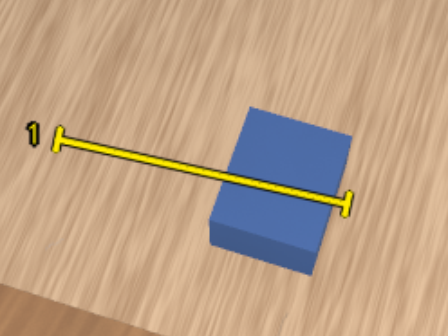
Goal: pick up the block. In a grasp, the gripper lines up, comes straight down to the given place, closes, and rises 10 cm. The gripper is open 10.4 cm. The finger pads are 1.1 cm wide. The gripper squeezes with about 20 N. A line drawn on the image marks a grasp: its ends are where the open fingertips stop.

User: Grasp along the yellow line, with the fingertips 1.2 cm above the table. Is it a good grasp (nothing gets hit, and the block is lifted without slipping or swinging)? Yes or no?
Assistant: Yes
